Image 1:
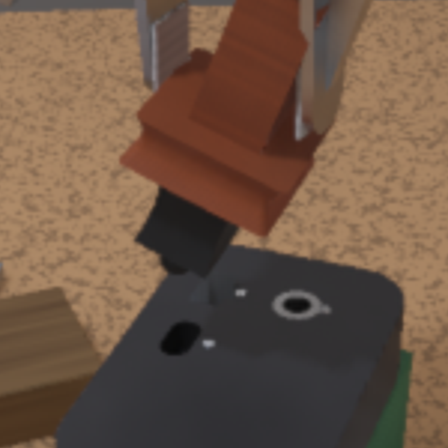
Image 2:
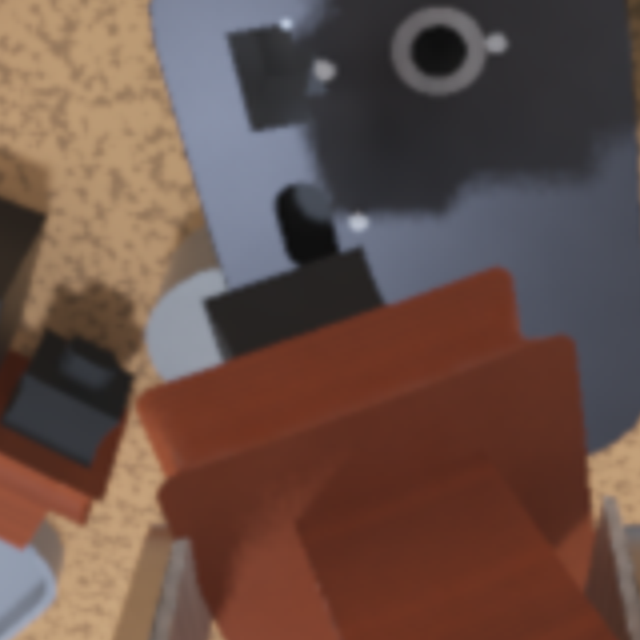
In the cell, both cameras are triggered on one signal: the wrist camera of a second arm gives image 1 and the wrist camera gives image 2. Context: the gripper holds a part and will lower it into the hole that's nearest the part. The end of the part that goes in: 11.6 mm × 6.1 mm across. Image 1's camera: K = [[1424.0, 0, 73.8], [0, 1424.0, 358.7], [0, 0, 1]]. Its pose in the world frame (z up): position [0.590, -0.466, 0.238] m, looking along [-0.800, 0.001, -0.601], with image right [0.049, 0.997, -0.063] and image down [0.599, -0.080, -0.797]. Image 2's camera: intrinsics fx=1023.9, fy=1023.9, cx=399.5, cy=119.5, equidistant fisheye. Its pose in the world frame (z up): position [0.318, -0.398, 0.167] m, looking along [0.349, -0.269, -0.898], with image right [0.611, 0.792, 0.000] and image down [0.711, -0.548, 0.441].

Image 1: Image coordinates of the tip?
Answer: (178, 258)

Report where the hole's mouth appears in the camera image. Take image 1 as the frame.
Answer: (180, 338)

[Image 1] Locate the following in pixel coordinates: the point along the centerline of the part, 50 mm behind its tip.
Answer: (272, 38)

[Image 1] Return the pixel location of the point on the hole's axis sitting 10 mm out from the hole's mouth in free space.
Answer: (179, 297)

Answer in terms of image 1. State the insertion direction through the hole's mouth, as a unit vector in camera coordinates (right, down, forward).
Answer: [0.06, 0.80, 0.60]

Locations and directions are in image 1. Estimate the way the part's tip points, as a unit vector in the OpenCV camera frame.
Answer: [-0.27, 0.69, 0.67]

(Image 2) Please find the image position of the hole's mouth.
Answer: (306, 227)

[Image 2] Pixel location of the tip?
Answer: (291, 330)

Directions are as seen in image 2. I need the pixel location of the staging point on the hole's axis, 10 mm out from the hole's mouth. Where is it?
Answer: (299, 277)

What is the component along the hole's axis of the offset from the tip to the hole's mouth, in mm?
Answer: 19.1 mm

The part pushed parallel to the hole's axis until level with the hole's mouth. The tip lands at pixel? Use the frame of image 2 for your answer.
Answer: (306, 227)

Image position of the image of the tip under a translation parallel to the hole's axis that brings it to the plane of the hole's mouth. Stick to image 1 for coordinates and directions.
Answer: (180, 338)

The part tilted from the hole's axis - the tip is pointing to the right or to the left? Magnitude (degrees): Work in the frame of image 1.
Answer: left, 19°

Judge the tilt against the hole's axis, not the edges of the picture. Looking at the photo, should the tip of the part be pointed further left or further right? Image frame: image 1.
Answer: It should be pointed further right.

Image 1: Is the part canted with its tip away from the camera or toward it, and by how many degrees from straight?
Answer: Tip away from the camera, 6°

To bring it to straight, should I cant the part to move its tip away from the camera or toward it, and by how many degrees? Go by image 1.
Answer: Tip toward the camera, 6°

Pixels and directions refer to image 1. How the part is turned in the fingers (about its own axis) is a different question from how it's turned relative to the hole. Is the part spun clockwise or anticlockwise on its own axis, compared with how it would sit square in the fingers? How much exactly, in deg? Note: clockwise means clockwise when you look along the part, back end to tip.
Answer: anticlockwise, 11°

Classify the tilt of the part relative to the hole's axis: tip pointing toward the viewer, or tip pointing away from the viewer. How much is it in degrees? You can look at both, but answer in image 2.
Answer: away, 9°

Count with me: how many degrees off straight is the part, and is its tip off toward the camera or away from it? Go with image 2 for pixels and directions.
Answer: 9 degrees, away from the camera.
